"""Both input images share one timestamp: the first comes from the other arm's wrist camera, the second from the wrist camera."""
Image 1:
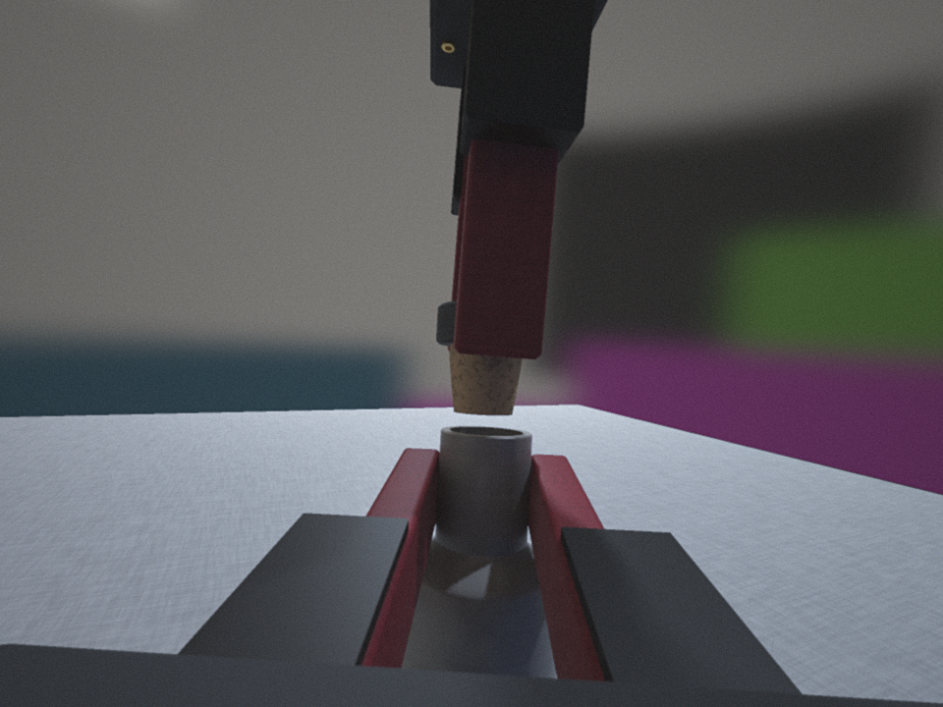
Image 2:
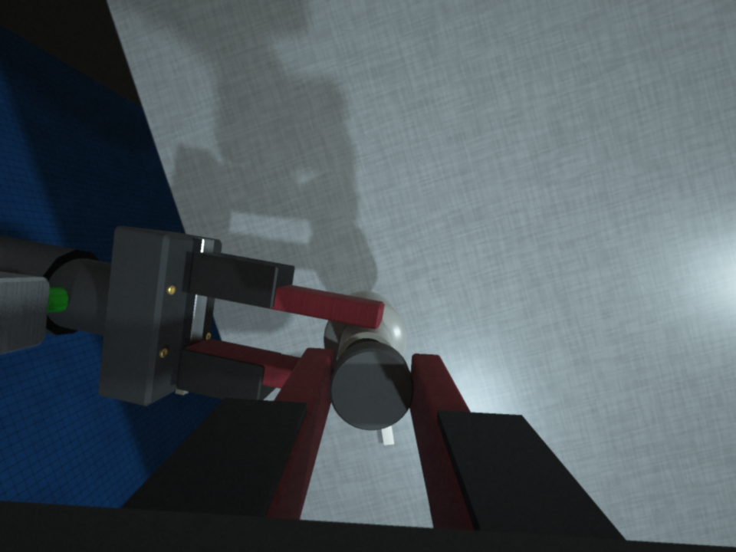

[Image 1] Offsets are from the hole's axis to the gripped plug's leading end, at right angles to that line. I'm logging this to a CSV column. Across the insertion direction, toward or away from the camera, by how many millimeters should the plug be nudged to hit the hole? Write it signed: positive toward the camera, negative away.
1.1
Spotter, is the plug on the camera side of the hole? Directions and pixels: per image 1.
No
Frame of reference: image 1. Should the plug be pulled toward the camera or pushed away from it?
pulled
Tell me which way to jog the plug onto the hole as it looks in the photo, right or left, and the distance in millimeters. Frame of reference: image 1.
Right, 1.4 millimeters
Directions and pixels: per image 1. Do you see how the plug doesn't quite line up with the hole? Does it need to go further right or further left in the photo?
It needs to go further right.
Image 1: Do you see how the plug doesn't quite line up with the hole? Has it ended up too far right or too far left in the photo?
It's ended up too far left.
